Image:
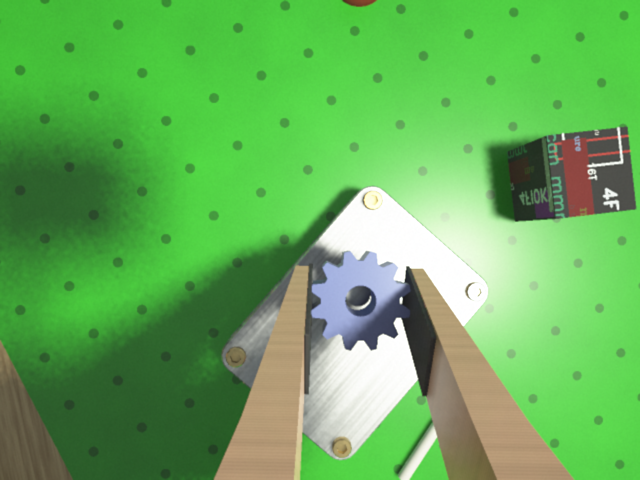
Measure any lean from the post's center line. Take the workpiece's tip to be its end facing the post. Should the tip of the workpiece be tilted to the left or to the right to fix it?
The tip should be tilted to the left.

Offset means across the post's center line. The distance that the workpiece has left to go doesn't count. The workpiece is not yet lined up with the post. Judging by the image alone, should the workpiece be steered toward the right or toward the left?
Toward the right

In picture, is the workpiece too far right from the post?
No
